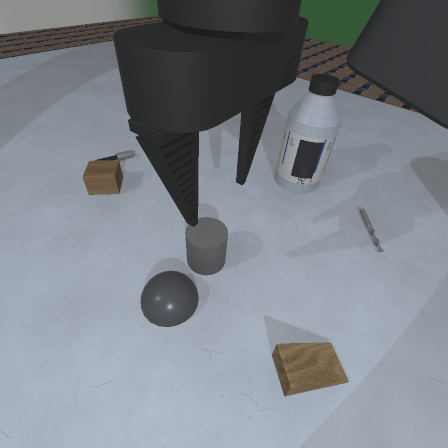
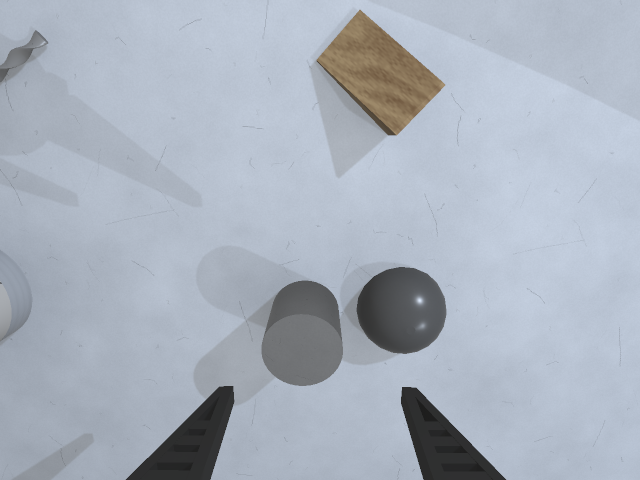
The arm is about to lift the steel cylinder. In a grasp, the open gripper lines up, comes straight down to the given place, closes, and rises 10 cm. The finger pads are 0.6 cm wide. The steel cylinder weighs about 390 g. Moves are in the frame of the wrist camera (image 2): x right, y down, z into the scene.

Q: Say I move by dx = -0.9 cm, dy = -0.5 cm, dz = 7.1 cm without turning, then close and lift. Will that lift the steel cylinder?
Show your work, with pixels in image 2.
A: Open fingertips: (249, 328) and (355, 328)
Their height above the table: 2.3 cm
Way in: clear.
The fingers overlap it by 1.8 cm from their tips.
Width at the pads: 3.9 cm
Once gripped, the pads press on it head-on.
Weight: about 390 g
Center of mass: (303, 329), 0.2 cm horizontally from the middle of where it's gripped
The pads can hold that.
Answer: Yes.

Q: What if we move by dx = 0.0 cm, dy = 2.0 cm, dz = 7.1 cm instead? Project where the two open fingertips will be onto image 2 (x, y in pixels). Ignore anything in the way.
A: (265, 375) and (371, 375)

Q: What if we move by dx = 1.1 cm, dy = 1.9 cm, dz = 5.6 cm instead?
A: (284, 383) and (398, 384)

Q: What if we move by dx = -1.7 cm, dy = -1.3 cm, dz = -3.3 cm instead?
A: (131, 398) and (363, 400)
